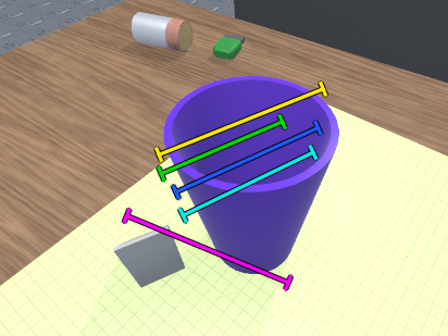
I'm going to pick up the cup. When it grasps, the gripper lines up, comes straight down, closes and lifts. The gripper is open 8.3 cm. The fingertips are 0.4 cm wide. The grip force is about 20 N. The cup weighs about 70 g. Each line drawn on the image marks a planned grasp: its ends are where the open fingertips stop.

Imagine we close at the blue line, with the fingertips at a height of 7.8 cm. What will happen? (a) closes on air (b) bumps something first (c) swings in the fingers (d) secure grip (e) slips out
d
